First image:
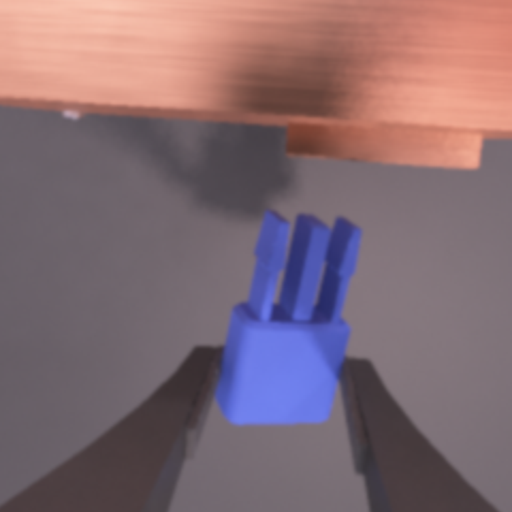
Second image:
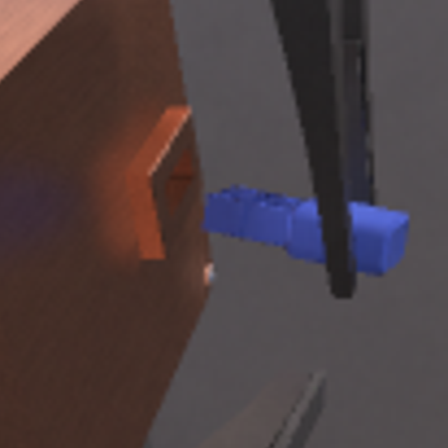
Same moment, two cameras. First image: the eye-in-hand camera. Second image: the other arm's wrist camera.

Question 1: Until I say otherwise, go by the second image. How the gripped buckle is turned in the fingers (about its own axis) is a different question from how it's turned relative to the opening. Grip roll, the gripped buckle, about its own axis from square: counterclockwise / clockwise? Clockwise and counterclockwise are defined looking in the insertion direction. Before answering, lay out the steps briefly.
Across its tip, its midline runs from (215, 224) to (221, 189)
Square in the fingers, that would run from (218, 222) to (218, 191)
So it's rolled about 23° clockwise
Answer: Clockwise

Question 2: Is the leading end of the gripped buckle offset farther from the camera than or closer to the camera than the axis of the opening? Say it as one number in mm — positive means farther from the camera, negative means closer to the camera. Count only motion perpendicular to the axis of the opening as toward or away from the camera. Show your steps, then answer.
The second image: tip at (218, 206), opening at (179, 181)
The first image: tip at (314, 219), opening at (374, 160)
Let g be the gap along the axis, d the offset away from the second image's camera, and s the offset downward in the second image
s ≈ 5.1 mm
In the second image it looks 7.8 mm out along the axis: 0.95 g + 0.31 d = 7.8
In the first image it looks -9.3 mm across the axis (right is positive): 0.8 d - 0.6 s = -9.3
Solving: g = 10.8 mm, d = -7.8 mm
Answer: -7.8

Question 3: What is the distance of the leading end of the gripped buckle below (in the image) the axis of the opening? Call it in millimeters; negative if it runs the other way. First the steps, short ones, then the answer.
Tip at (218, 206), opening at (179, 181)
Gap along the axis ≈ 10.8 mm
Pushed straight in, it lands at (167, 205)
Its miss has a component of 24.7 px down in the image
Scale that way ≈ 4.81 px/mm
Offset = 24.7 / 4.81 = 5.1 mm
Answer: +5.1

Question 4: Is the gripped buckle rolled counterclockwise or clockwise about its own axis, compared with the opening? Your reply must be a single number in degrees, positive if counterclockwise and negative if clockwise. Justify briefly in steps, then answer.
Across its tip, its midline runs from (215, 224) to (221, 189)
Matched to the opening, that would run from (218, 222) to (218, 191)
So it's rolled about 24° clockwise
Answer: -24

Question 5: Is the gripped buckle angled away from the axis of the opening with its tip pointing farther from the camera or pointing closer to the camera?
Farther

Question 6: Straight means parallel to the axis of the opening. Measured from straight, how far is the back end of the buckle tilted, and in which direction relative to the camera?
3°, toward the camera

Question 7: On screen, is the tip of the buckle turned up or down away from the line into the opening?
up

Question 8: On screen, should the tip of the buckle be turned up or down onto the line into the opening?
down
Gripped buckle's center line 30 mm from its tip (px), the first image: (279, 372)
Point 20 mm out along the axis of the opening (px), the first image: (363, 275)
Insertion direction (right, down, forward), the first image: [0.07, -0.98, -0.17]
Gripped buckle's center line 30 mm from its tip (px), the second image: (358, 236)
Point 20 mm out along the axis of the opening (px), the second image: (271, 183)
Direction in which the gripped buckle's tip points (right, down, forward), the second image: [-0.97, -0.20, 0.14]
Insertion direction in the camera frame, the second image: [-0.99, -0.02, 0.10]
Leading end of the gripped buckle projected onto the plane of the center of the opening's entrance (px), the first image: (319, 156)
